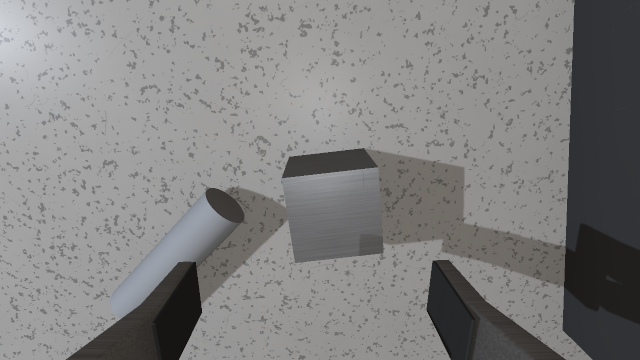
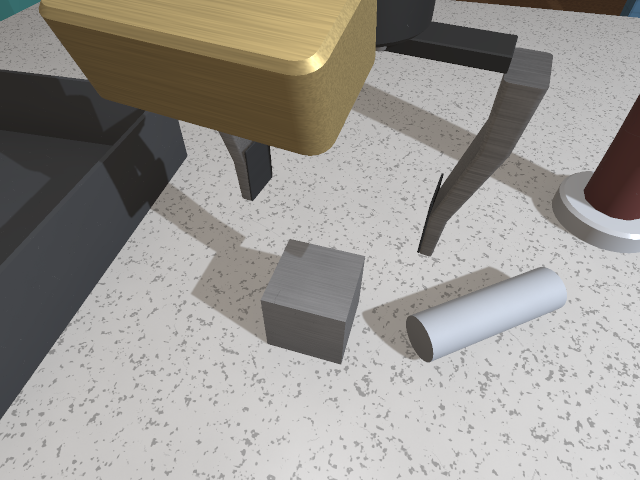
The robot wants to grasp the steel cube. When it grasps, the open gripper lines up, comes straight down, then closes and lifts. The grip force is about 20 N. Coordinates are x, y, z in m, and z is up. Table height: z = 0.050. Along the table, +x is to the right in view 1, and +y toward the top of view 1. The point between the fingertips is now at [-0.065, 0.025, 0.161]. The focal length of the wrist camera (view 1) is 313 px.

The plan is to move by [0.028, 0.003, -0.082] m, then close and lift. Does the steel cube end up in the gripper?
Yes.

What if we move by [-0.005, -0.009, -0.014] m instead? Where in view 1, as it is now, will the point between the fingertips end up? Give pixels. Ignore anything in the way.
[303, 284]

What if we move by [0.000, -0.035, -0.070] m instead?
[315, 265]

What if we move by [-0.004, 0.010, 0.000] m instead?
[304, 264]

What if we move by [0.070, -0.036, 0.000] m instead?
[474, 356]

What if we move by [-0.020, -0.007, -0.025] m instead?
[274, 267]

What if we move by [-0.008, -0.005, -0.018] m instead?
[297, 272]

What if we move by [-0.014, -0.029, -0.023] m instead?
[287, 307]
